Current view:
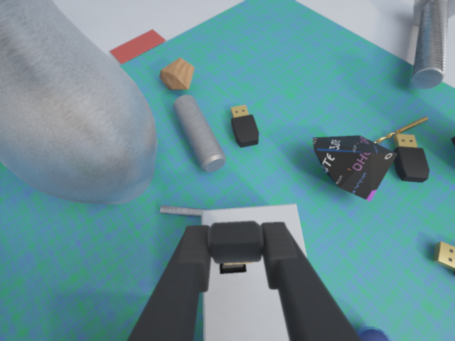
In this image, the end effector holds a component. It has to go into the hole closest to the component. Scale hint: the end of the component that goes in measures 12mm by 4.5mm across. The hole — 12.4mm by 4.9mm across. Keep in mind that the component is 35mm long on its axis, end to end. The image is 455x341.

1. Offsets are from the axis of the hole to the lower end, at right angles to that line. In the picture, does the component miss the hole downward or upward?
It misses upward in the picture.

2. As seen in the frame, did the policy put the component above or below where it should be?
Above

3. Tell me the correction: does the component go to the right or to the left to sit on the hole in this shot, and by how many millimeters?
To the left, 2.5 millimeters

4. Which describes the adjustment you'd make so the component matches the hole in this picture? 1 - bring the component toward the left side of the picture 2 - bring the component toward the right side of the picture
1

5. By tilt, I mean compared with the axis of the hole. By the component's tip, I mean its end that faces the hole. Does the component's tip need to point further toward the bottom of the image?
No

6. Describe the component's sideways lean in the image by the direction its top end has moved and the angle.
Left, 2°

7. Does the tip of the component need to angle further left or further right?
Further left
